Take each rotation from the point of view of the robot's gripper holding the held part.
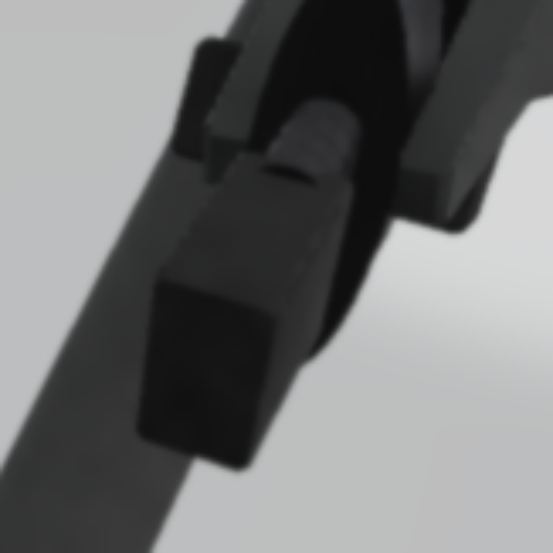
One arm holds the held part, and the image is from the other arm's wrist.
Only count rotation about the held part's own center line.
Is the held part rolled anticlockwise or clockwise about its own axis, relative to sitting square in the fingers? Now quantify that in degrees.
anticlockwise, 6°
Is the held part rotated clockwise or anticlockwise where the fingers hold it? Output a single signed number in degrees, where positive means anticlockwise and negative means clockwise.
6
